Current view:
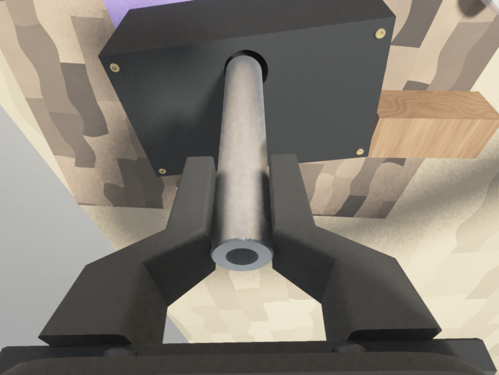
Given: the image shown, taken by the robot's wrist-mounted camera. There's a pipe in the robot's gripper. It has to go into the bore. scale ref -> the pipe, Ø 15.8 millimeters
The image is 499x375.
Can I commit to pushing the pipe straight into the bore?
Yes. It's lined up and straight, so guide it straight in.
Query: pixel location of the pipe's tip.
[243, 72]
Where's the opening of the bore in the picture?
[246, 71]
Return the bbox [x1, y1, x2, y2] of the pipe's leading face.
[226, 55, 261, 88]
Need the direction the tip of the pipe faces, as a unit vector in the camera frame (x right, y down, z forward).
[-0.01, -0.74, 0.67]
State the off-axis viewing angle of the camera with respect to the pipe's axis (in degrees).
28
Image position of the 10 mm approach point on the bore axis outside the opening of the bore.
[246, 83]
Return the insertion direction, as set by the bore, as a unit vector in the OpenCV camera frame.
[-0.01, -0.74, 0.67]
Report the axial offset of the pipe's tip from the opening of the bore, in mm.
1.7
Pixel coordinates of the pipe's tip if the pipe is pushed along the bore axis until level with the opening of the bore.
[243, 70]
